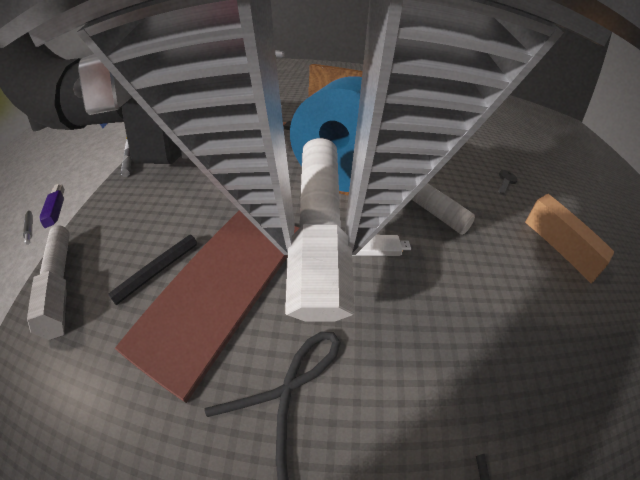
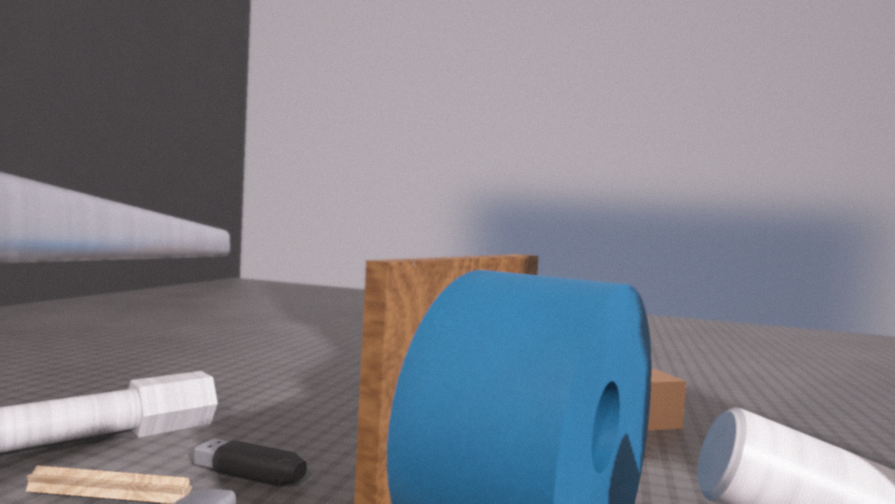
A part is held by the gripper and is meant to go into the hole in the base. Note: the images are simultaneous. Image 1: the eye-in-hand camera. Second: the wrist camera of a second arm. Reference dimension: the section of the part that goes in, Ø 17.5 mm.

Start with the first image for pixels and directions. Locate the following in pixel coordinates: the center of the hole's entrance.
(334, 135)
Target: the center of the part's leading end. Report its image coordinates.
(319, 149)
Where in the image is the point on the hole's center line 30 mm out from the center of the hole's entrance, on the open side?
(314, 158)
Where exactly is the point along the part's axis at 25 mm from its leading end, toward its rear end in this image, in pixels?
(319, 187)
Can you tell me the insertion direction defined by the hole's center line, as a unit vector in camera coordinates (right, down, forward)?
[0.35, -0.64, 0.68]
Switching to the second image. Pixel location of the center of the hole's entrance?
(606, 426)
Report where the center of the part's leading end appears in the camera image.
(716, 450)
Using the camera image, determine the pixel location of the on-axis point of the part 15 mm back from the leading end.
(798, 484)
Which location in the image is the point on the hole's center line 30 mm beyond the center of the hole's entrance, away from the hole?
(774, 464)
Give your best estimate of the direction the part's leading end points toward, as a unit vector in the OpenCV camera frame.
[-0.92, -0.36, 0.15]
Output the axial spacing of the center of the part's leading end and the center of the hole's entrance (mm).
20.5
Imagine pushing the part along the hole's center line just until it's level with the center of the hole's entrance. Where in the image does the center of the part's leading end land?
(605, 425)
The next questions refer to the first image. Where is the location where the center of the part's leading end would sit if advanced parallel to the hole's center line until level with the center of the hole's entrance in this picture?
(332, 134)
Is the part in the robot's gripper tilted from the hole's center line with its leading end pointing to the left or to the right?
left
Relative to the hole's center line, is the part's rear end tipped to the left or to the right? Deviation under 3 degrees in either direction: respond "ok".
right
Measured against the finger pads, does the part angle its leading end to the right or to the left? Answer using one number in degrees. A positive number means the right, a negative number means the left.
0.0
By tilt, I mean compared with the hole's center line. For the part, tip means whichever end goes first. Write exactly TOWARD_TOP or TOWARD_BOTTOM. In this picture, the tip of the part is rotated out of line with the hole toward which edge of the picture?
TOWARD_TOP
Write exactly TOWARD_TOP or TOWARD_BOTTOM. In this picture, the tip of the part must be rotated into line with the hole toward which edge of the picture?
TOWARD_BOTTOM
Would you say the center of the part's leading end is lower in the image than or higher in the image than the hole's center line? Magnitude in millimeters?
0.5 mm higher
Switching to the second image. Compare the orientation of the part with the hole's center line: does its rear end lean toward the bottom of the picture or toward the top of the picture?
down
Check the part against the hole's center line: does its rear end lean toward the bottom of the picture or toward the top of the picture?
down
